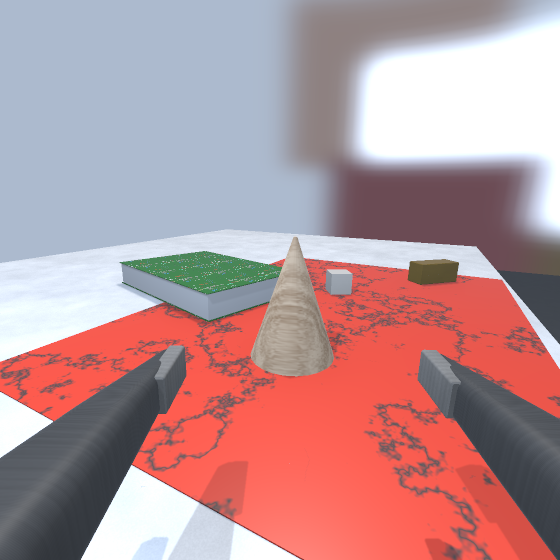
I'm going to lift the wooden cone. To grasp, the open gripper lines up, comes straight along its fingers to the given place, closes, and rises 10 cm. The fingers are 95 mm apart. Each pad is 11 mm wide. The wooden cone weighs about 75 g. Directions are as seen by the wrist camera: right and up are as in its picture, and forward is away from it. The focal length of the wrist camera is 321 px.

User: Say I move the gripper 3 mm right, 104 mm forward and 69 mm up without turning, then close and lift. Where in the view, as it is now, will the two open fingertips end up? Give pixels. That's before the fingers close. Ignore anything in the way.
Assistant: (231, 231) and (361, 233)

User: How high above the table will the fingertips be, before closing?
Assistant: 101 mm

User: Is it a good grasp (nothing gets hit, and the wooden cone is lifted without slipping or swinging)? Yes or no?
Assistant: No
